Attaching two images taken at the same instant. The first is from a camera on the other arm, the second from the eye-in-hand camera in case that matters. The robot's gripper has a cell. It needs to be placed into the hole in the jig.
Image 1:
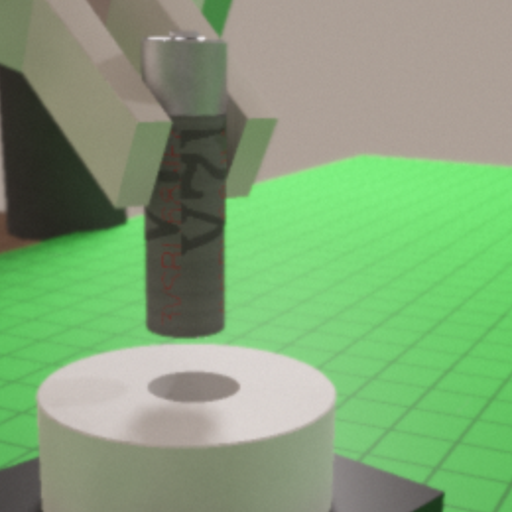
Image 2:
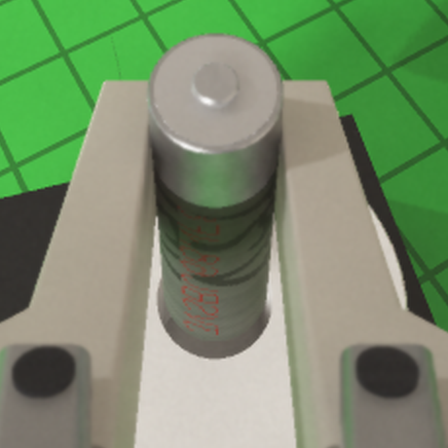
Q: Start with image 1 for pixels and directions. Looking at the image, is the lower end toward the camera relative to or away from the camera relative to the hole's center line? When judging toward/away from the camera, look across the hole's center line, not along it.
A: Away
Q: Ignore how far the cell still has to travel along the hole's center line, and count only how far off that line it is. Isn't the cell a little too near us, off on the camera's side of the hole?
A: No
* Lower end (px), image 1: (185, 328)
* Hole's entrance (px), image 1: (193, 386)
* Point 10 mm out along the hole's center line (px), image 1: (193, 333)
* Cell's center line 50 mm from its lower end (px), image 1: (184, 38)
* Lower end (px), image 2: (215, 287)
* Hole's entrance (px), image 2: (214, 297)
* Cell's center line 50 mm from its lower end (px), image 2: (215, 88)
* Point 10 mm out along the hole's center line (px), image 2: (214, 267)
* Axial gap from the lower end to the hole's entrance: 10.3 mm
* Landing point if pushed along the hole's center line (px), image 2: (215, 317)
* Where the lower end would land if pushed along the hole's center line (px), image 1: (185, 381)
